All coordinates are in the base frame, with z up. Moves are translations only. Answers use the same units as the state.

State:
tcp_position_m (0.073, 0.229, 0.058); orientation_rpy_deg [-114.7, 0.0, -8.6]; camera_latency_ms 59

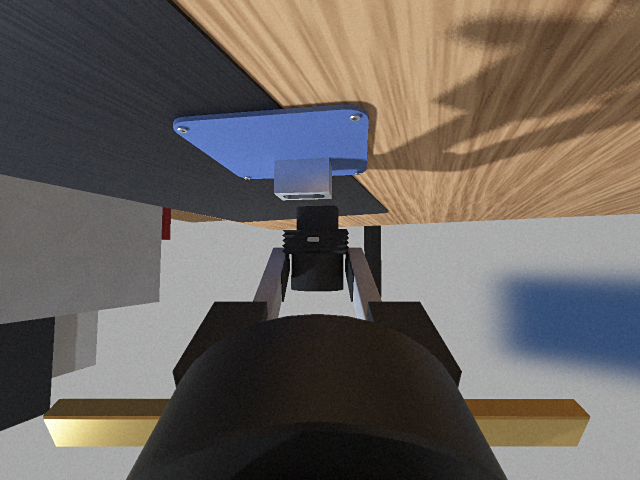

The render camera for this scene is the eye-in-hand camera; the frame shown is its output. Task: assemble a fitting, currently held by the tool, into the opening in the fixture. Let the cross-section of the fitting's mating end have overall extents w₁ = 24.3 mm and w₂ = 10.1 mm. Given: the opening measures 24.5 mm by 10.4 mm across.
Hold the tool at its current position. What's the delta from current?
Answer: (0.000, 0.000, 0.000)
